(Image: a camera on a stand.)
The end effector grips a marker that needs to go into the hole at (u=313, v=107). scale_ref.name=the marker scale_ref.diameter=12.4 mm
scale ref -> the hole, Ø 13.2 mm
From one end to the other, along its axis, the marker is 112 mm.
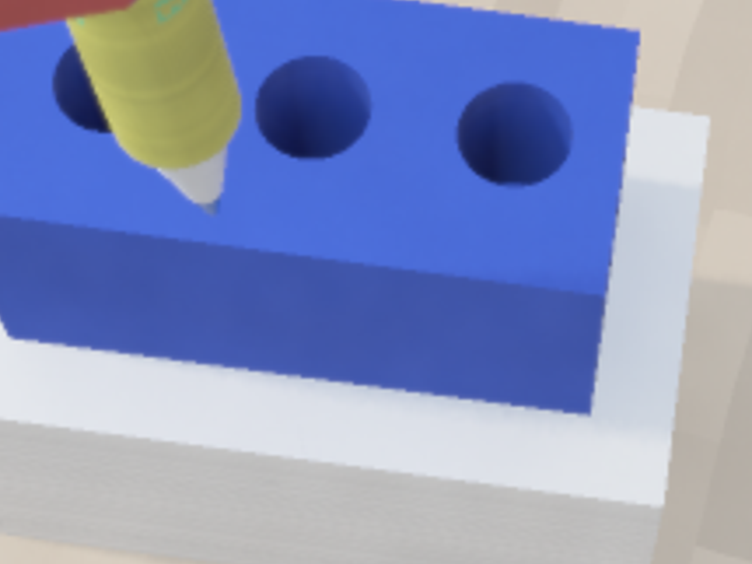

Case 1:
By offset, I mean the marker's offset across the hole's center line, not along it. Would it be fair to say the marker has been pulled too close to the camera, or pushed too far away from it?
pulled
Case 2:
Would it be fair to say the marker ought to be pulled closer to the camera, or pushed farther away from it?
pushed
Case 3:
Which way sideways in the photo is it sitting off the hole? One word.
left
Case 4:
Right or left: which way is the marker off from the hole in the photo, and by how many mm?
Left, 13 mm
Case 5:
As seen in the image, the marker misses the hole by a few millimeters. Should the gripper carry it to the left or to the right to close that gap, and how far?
To the right, 13 mm
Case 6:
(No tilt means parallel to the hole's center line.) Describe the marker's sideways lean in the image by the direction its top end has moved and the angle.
Left, 2.0°
